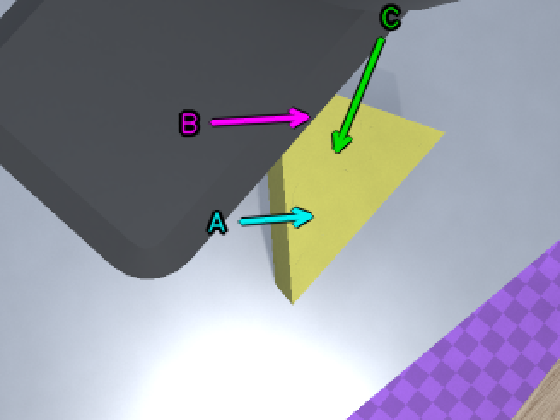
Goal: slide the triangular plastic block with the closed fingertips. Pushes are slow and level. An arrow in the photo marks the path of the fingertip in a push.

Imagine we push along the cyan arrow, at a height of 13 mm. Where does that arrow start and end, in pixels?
From (242, 221) to (308, 216)

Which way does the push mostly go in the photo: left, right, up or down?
right

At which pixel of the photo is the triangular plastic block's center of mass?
(325, 168)

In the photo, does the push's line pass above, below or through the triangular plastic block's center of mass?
Below it

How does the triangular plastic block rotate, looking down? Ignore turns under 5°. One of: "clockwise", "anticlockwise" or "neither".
anticlockwise
